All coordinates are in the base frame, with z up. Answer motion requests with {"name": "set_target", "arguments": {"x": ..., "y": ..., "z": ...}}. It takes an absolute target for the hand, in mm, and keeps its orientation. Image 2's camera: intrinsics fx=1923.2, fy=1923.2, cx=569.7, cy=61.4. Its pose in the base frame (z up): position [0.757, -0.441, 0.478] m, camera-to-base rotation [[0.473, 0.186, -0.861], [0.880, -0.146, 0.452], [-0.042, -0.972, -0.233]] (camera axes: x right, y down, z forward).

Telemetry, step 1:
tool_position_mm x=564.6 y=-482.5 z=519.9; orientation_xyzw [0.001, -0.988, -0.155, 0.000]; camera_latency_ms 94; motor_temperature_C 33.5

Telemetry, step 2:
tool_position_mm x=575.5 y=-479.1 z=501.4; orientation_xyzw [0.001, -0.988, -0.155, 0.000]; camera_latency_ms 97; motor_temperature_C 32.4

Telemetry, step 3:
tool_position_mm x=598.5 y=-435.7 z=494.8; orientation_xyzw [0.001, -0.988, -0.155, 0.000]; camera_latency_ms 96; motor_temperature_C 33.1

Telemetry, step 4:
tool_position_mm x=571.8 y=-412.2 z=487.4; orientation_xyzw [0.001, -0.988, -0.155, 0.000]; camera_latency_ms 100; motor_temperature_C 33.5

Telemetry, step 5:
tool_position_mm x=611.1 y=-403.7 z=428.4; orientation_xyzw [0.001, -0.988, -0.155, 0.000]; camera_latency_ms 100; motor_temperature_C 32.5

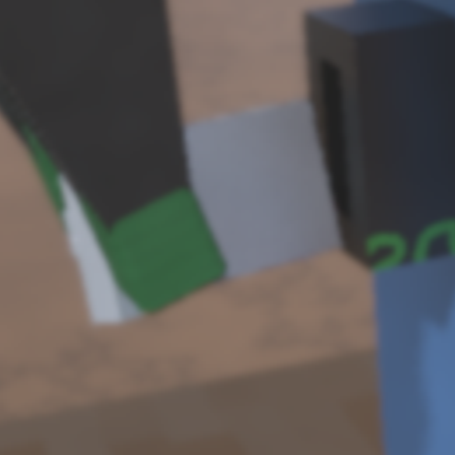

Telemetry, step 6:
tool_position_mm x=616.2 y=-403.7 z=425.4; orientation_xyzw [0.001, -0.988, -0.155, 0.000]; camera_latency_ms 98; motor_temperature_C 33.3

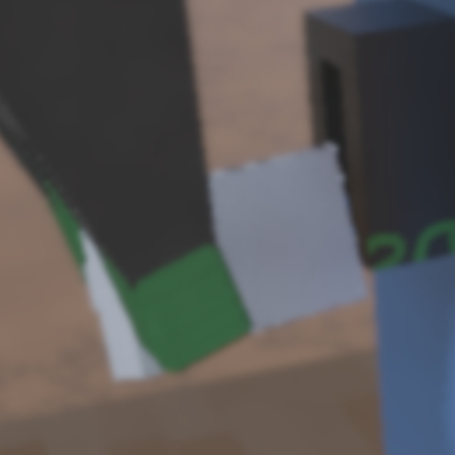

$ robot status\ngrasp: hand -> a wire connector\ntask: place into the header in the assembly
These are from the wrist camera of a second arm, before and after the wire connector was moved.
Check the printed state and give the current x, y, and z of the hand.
x=616.2 y=-403.7 z=425.4
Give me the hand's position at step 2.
x=575.5 y=-479.1 z=501.4
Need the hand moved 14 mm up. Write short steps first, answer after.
Now at x=616.2 y=-403.7 z=425.4
Move by x=0.0 y=0.0 z=14.0
x: 616.2 + 0.0 = 616.2
y: -403.7 + 0.0 = -403.7
z: 425.4 + 14.0 = 439.4
Final answer: {"name": "set_target", "arguments": {"x": 616.2, "y": -403.7, "z": 439.4}}
